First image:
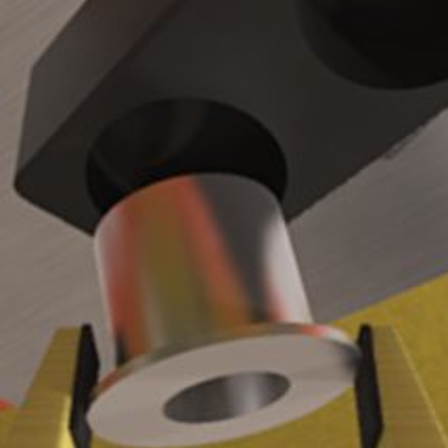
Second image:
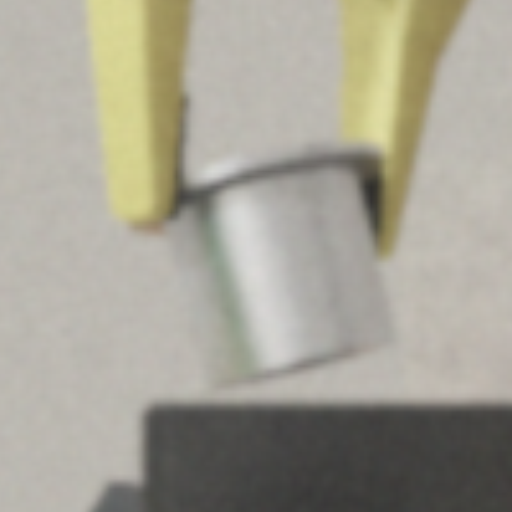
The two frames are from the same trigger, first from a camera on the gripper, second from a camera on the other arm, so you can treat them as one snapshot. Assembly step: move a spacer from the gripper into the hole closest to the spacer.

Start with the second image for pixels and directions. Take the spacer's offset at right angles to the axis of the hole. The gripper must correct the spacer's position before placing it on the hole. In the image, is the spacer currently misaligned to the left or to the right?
To the left
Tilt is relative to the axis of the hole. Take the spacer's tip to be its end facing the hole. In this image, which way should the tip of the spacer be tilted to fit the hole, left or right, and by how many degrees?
Left, 15 degrees
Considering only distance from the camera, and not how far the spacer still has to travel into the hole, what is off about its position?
It is too far from the camera
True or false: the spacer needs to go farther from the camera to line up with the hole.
False
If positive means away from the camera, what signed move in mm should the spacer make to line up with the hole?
-3.7 mm
